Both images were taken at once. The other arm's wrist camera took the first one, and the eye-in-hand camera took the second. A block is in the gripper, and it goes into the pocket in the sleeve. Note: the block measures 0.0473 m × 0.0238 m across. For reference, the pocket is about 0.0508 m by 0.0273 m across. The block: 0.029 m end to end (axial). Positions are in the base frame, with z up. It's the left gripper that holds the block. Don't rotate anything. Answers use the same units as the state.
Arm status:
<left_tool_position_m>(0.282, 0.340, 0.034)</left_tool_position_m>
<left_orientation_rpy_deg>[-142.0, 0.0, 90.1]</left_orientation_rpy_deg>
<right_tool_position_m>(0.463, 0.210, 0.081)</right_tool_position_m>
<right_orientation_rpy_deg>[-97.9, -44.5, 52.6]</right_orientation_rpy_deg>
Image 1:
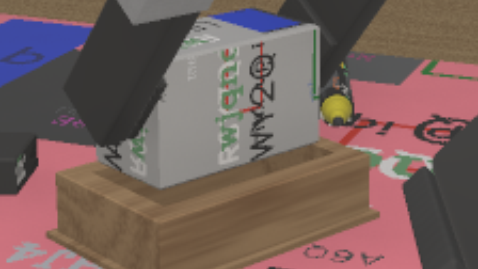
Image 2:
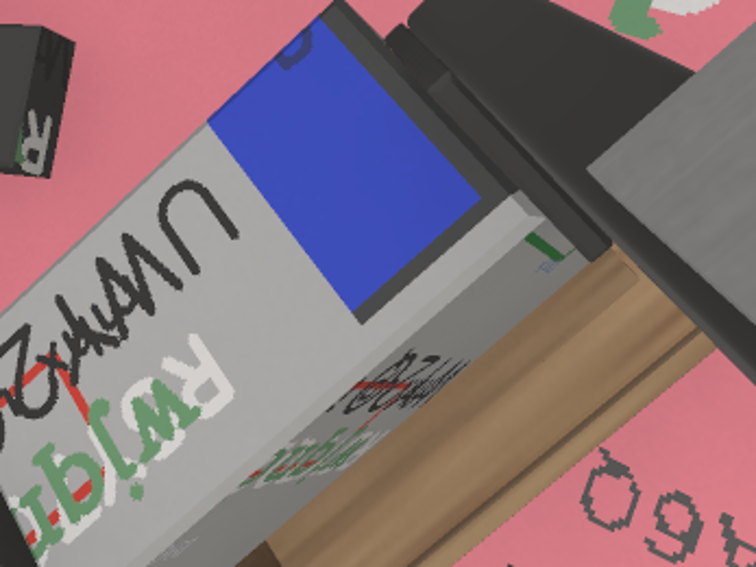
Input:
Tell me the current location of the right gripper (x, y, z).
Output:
(0.463, 0.210, 0.081)
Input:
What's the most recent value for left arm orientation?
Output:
[-142.0, 0.0, 90.1]
